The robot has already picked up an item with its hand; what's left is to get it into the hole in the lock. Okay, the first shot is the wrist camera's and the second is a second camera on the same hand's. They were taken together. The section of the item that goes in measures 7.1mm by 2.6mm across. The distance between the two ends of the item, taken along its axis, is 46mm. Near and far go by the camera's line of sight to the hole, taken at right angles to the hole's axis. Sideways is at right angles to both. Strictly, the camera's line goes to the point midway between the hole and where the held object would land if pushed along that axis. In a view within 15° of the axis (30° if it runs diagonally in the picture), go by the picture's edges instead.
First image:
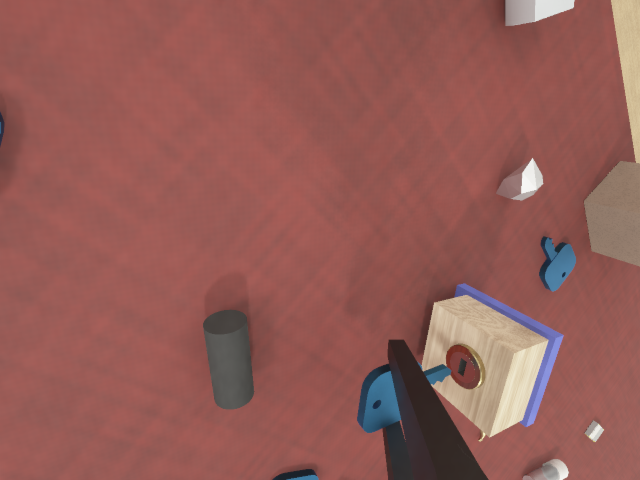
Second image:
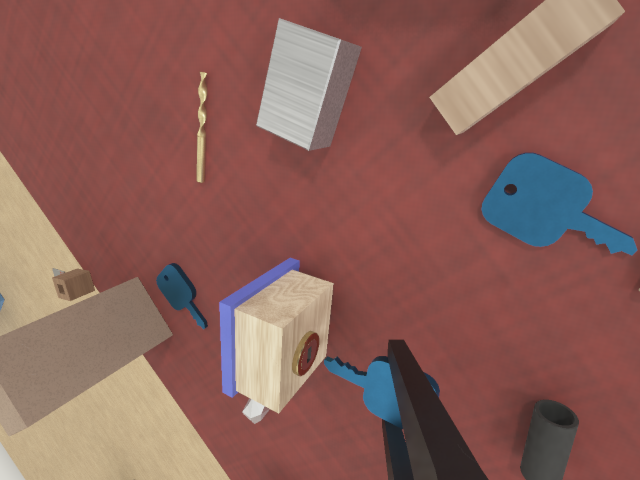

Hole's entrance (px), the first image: (462, 367)
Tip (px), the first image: (448, 370)
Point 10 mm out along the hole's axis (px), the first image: (445, 373)
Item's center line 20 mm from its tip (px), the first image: (414, 384)
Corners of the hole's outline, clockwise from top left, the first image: (461, 357), (467, 362), (463, 376), (457, 372)
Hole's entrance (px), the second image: (309, 354)
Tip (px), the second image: (325, 359)
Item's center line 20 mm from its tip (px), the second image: (369, 380)
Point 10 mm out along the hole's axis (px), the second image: (330, 363)
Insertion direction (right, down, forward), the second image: [-0.88, -0.24, 0.42]
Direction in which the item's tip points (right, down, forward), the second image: [-0.86, -0.27, 0.44]
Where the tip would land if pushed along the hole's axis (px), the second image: (310, 353)
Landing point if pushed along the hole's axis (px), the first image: (460, 366)

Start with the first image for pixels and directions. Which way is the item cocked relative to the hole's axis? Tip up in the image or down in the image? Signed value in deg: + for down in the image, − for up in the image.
-1

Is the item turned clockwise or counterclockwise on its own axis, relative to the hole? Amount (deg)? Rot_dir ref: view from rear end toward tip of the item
0 degrees

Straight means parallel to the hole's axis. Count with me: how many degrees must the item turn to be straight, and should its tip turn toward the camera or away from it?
2 degrees, toward the camera.
